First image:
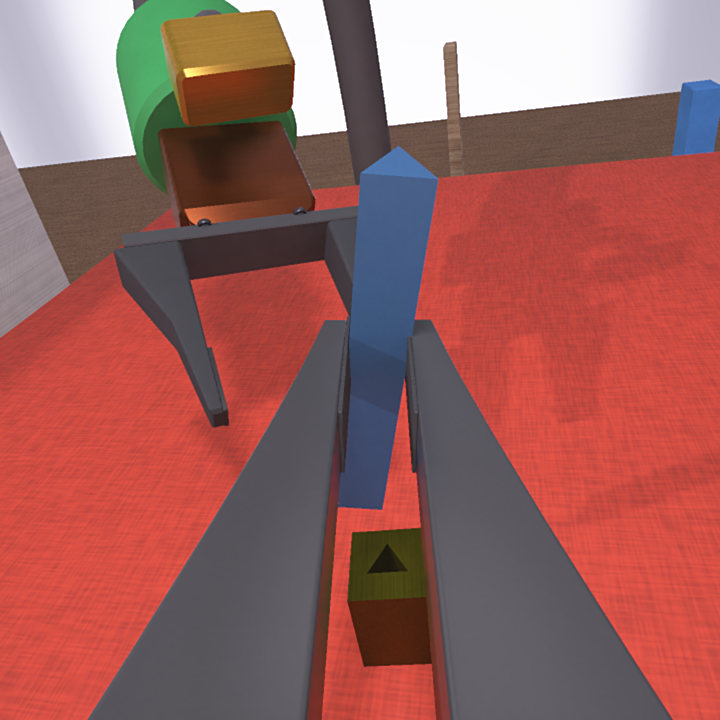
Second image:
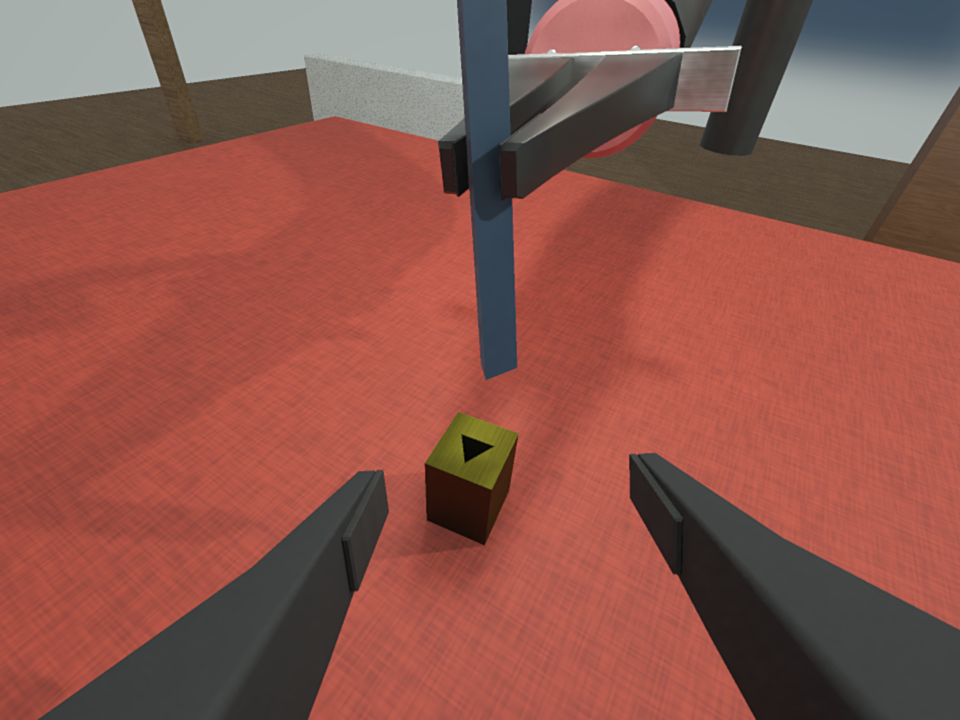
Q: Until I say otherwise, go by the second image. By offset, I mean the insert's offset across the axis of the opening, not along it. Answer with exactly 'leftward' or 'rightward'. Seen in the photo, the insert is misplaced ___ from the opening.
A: rightward
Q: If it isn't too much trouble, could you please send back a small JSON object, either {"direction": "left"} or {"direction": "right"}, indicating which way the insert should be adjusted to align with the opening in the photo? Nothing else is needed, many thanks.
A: {"direction": "left"}
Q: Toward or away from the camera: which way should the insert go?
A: Toward the camera
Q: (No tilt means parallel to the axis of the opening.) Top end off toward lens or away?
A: away
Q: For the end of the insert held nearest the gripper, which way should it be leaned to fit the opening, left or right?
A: right
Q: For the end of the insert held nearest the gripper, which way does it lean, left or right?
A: left
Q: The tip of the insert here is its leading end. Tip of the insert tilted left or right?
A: Right
